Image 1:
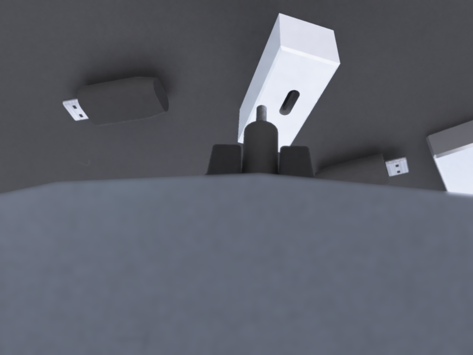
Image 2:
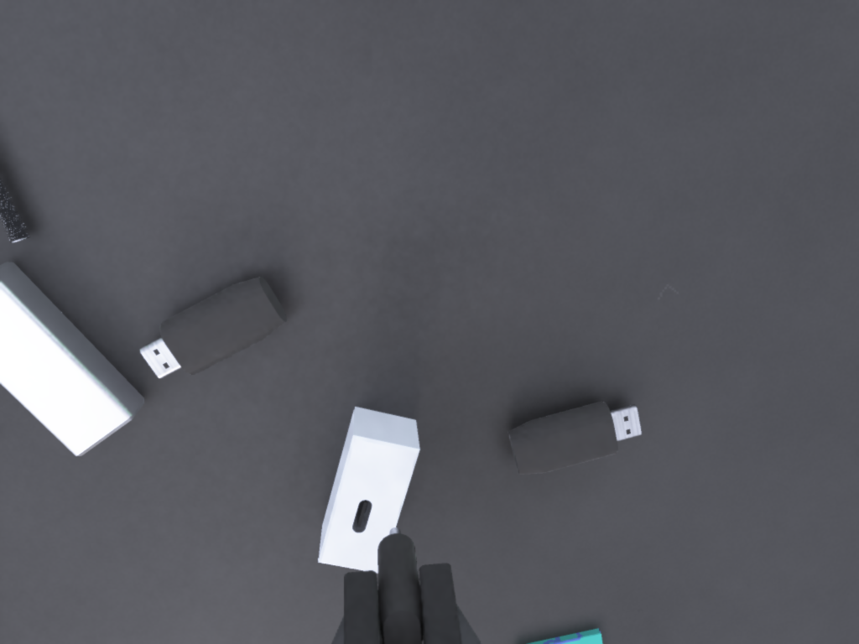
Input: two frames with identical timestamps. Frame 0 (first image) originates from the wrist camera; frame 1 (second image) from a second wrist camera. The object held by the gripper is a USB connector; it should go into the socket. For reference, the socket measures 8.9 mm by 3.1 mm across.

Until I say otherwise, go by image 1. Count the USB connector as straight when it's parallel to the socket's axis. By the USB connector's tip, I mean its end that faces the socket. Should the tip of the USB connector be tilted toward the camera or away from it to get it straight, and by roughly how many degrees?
Away from the camera, 6°
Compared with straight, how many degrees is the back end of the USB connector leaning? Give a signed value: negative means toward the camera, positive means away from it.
+6°
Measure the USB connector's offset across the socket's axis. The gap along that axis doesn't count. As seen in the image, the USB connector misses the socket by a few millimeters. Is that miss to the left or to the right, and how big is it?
To the left, 7.1 mm
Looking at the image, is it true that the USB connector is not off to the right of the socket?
Yes
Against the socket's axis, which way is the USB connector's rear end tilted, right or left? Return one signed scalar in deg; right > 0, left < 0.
-1
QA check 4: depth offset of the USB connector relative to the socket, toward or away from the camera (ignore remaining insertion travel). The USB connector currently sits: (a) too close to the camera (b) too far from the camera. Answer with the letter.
a
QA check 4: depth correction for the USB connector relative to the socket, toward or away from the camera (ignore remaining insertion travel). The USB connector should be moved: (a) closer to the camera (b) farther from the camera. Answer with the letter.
b
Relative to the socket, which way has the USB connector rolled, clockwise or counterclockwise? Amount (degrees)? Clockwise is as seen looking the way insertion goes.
18 deg counterclockwise
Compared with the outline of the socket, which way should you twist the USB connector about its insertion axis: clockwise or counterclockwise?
Twist it clockwise.
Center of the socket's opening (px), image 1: (289, 103)
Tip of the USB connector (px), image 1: (261, 115)
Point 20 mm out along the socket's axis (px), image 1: (292, 160)
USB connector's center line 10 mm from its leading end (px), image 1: (260, 148)
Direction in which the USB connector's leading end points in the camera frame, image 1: [0.06, -0.84, 0.53]
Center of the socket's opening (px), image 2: (362, 516)
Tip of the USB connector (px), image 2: (395, 544)
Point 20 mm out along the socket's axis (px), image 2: (360, 574)
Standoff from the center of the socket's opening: 7.7 mm
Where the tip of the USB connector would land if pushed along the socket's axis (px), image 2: (394, 523)
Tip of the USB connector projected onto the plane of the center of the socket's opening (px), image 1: (261, 95)
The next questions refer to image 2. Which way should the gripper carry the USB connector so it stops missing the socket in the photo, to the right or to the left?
It should carry it to the left.
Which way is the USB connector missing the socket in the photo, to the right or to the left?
It's missing it to the right.
